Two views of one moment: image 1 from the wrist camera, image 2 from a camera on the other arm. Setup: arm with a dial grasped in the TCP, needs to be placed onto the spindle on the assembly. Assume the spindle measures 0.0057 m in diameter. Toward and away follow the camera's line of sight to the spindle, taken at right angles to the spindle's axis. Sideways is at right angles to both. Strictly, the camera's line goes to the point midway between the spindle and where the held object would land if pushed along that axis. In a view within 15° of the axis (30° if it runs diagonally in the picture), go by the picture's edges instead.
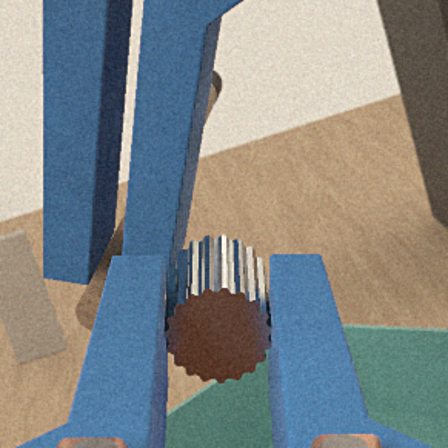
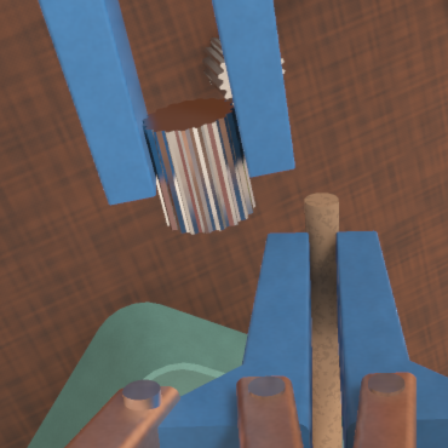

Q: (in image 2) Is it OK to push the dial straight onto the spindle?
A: Not yet. Tilt the dial's rear end 8° to the right, pivoting on its leading end. Shift the dial 17.8 mm to the right and 8.6 mm away from the viewer. Then slide it straight on.
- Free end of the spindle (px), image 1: [94, 313]
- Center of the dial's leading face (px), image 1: [217, 280]
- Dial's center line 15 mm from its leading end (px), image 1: [218, 331]
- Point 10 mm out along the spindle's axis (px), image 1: [79, 345]
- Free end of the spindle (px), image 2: [321, 199]
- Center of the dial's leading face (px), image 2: [211, 213]
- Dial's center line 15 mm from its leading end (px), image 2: [189, 123]
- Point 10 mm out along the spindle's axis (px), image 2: [320, 142]
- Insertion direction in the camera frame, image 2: [0.00, 0.87, 0.50]
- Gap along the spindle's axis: 2.2 mm
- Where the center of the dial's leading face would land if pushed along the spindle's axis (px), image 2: [212, 226]
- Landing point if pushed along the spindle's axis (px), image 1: [219, 273]
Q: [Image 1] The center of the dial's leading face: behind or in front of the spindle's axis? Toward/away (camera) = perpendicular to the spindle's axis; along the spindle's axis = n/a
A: In front
